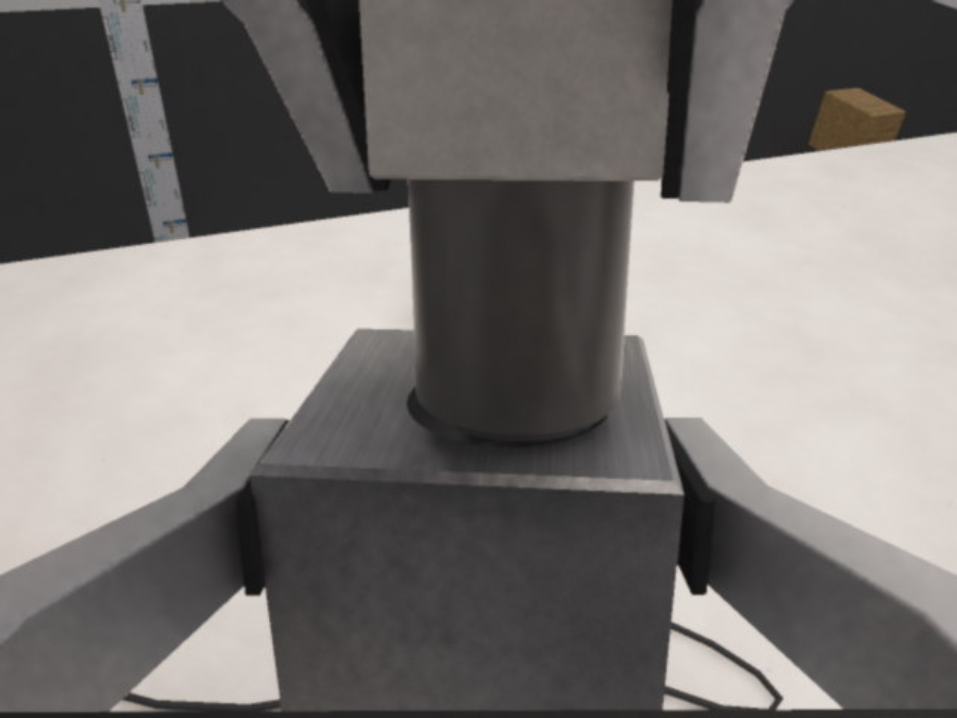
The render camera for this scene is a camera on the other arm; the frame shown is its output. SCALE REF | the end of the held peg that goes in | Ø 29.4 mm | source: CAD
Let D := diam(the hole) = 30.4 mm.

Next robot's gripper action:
Move the held peg 1.4 mm to the left and 2.7 mm away from the viewer. Then guide it straight in.

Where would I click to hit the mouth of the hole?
[508, 399]

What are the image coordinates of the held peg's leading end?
[517, 400]

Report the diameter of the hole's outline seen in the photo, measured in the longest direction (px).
204

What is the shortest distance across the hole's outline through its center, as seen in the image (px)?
86

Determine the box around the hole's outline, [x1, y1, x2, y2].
[406, 361, 610, 447]

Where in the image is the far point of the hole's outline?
[509, 361]

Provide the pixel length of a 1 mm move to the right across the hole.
6.7

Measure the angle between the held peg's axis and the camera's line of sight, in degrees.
65.2

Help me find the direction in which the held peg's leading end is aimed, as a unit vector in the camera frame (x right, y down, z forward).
[0.01, 0.93, 0.37]

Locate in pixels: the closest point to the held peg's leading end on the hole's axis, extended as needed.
[508, 392]

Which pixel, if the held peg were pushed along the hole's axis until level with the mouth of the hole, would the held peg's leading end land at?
[517, 407]

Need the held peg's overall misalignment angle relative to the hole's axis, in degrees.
0.2
